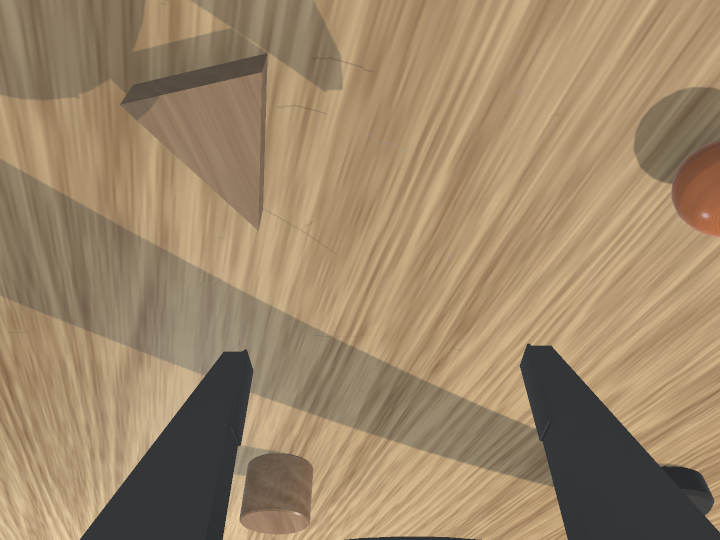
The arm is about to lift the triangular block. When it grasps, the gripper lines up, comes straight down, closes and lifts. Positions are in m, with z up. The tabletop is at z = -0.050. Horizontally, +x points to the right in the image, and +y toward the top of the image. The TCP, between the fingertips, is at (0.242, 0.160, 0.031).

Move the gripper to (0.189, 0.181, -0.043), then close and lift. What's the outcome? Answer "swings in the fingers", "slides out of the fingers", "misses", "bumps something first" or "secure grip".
secure grip

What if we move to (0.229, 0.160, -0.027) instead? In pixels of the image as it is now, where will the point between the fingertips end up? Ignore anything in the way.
(345, 225)

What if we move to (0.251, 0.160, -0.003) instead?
(411, 272)

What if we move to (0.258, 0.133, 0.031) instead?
(434, 404)

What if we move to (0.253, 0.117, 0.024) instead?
(412, 409)

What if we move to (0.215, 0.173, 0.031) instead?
(289, 328)

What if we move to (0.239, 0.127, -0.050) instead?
(369, 247)

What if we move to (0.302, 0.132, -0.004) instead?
(540, 320)
